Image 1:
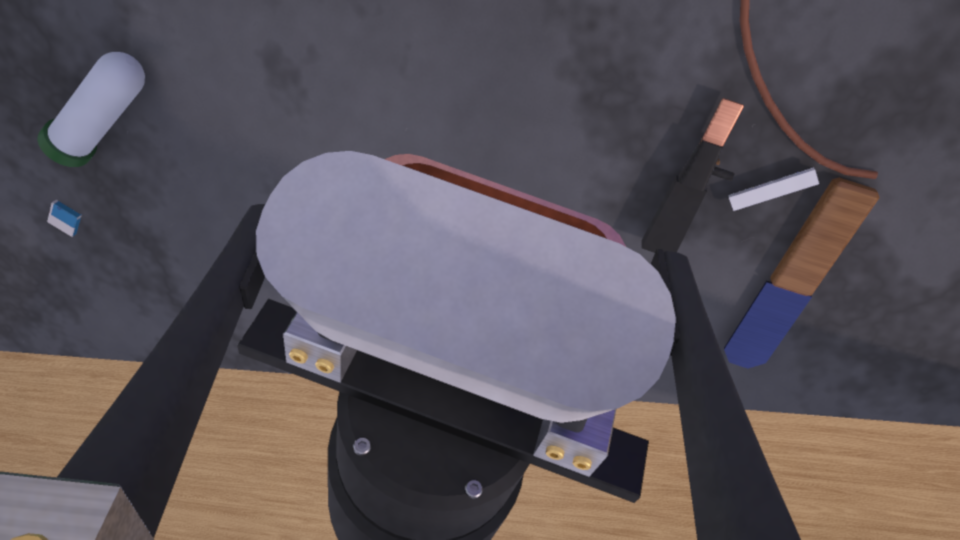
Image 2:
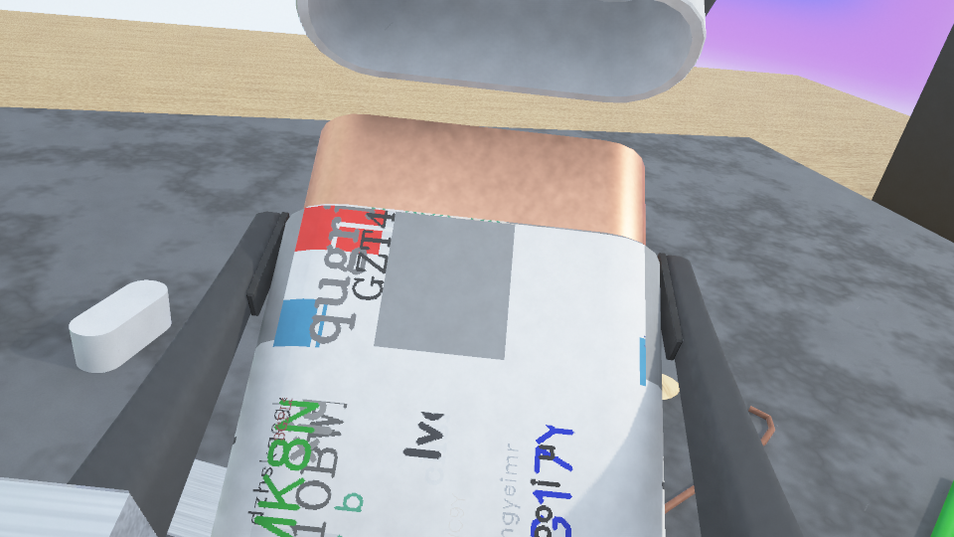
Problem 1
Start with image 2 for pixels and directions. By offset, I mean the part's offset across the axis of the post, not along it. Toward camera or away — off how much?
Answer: 19.9 mm toward the camera.
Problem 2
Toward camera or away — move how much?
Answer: 19.9 mm away from the camera.
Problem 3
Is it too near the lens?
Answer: Yes
